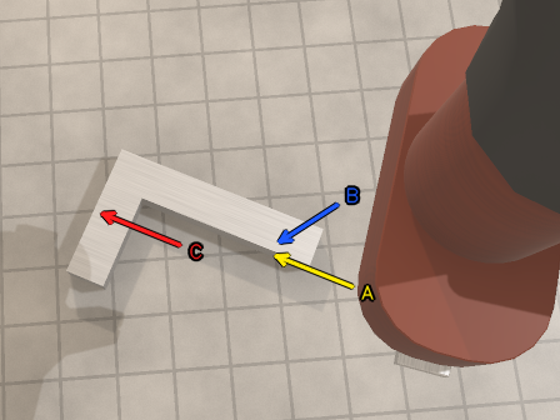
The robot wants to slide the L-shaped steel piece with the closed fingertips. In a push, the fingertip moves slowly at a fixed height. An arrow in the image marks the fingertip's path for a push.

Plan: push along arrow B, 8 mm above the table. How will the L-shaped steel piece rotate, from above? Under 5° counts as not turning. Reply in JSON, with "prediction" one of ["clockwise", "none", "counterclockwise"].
{"prediction": "clockwise"}
